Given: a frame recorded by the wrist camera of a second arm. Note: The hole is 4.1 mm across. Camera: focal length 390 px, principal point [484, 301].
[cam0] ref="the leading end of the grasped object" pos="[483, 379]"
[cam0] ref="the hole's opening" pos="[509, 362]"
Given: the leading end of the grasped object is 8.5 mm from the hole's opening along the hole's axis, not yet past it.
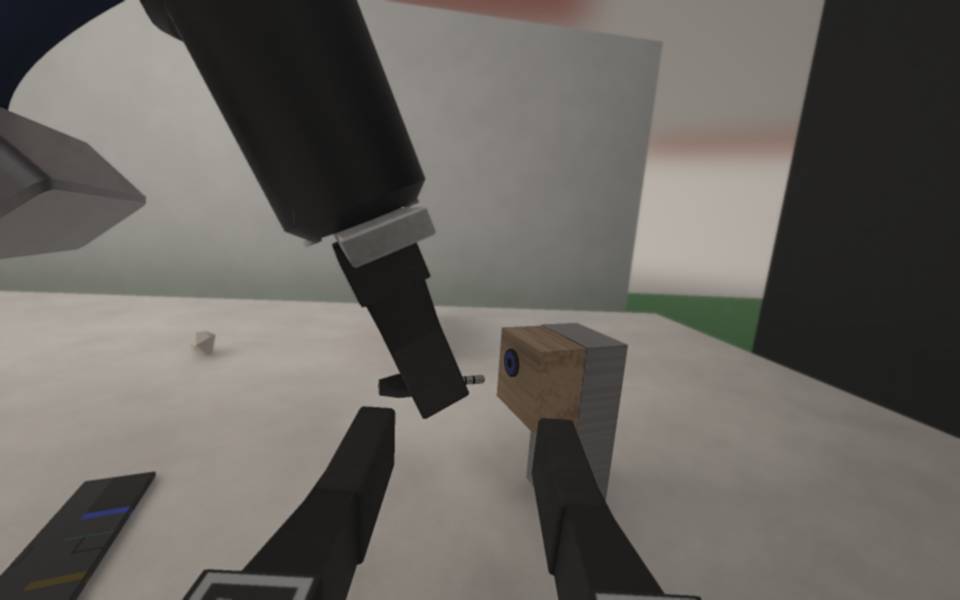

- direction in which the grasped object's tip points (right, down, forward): [0.93, 0.00, 0.36]
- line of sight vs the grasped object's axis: 69°
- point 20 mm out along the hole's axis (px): [462, 367]
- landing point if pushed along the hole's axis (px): [502, 377]

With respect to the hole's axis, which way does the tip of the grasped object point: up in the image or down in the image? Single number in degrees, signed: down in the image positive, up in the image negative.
1

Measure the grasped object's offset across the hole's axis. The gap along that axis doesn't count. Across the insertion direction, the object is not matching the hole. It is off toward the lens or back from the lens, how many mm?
Back from the lens, 8.1 mm.

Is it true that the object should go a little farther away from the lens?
No
